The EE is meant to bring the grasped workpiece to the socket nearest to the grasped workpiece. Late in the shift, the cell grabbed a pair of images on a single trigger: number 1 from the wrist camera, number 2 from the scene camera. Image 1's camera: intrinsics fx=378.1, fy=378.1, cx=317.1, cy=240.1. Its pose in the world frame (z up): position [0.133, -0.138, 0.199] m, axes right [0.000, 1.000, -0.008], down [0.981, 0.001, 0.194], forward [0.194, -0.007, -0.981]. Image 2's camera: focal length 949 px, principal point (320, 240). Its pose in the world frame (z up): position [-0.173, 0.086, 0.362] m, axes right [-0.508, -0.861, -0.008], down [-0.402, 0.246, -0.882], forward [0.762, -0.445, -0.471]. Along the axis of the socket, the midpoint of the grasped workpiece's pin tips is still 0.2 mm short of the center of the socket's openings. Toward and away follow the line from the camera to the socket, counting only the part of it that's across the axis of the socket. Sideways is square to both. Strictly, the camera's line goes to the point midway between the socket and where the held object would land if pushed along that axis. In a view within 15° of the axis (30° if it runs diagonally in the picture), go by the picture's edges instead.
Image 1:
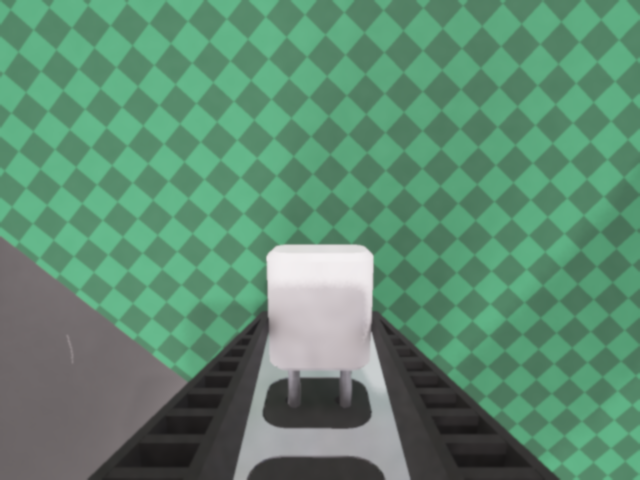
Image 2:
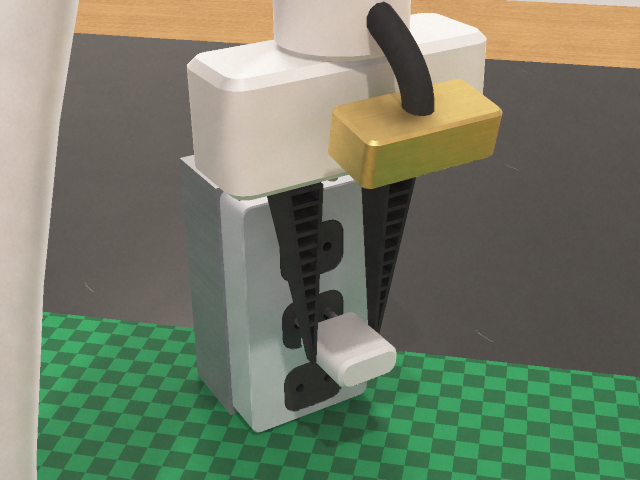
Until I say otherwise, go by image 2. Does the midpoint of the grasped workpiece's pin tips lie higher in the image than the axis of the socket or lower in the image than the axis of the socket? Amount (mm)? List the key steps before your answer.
Tip at (311, 315), socket at (313, 319)
Gap along the axis ≈ 0.2 mm
Pushed straight in, it lands at (311, 315)
Its miss has a component of 2.2 px toward the top of the picture
Scale that way ≈ 1.77 px/mm
Offset = 2.2 / 1.77 = 1.2 mm
So: 1.2 mm higher
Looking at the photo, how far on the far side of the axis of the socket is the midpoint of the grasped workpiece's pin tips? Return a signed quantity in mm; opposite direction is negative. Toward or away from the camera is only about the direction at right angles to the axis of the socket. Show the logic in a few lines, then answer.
Image 2: tip at (311, 315), socket at (313, 319)
Image 1: tip at (319, 405), socket at (317, 400)
Let g be the gap along the axis, d the offset away from image 2's camera, and s the offset downward in image 2
s ≈ -1.2 mm
In image 2 it looks -2.3 mm out along the axis: 0.68 g + 0.73 d = -2.3
In image 1 it looks 1.0 mm across the axis (right is positive): -0.6 d + 0.8 s = 1.0
Solving: g = 0.1 mm, d = -3.3 mm
So: -3.3
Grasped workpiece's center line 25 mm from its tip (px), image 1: (320, 343)
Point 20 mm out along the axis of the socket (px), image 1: (317, 351)
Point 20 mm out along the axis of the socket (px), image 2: (331, 336)
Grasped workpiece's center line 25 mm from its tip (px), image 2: (334, 336)
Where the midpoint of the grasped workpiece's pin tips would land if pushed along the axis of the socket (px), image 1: (319, 405)
